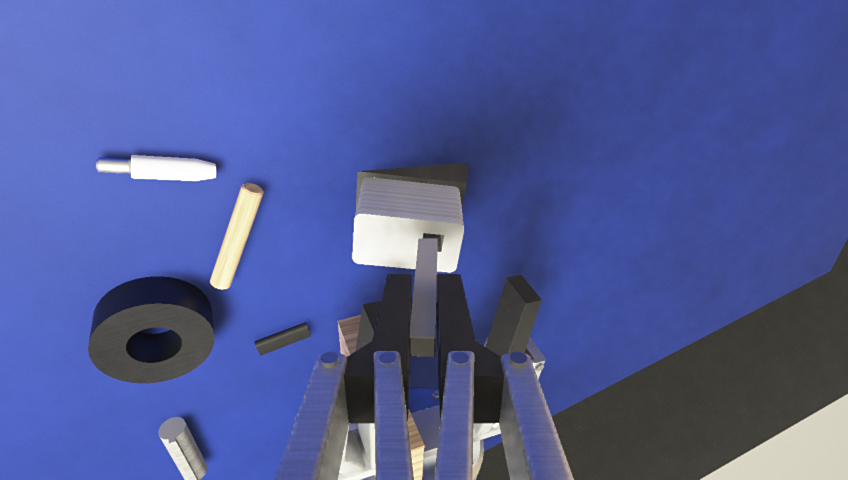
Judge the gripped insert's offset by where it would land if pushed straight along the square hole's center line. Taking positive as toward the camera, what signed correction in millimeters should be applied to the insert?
-3.4 mm
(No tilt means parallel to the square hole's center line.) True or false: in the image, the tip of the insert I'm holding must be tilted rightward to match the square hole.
False
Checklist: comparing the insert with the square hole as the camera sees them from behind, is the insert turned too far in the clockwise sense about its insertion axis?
No
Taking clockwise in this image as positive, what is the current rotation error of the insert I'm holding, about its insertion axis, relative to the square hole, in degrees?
-7°
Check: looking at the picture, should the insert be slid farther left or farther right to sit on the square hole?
Farther right
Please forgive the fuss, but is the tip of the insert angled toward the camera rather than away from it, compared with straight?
No
